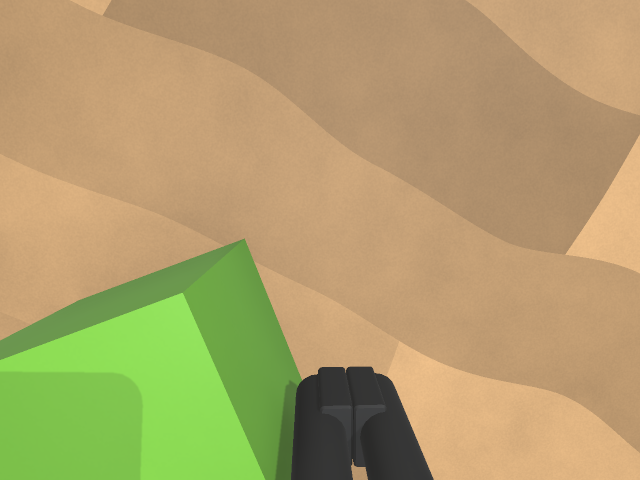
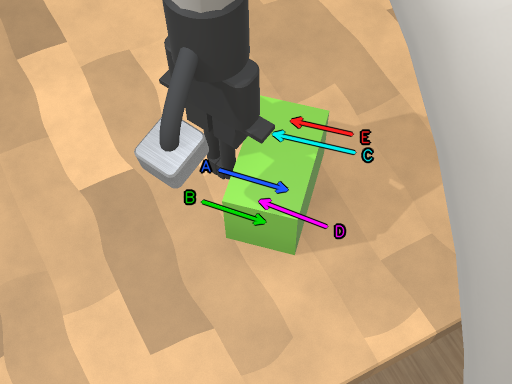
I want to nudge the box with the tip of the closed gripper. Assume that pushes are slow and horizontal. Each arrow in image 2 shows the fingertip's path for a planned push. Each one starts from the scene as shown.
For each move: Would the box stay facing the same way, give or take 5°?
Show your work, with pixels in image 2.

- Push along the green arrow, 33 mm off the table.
Center of mass: (277, 175)
Path: (203, 201) to (263, 221)
Looking along the push, its line passes 48 mm right of the center of mass.
Pushing on the right turns it counterclockwise.
Answer: No

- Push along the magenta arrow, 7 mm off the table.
Center of mass: (277, 175)
Path: (326, 226) to (260, 201)
Looking along the push, its line passes 17 mm left of the center of mass.
Pushing on the left turns it clockwise.
Answer: No
